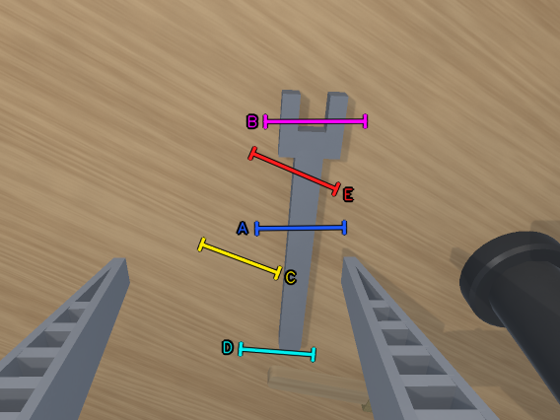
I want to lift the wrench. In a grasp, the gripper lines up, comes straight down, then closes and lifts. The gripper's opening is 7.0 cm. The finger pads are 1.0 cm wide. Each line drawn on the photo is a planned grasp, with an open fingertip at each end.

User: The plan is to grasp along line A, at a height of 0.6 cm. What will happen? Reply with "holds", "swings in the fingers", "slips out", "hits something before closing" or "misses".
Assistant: holds
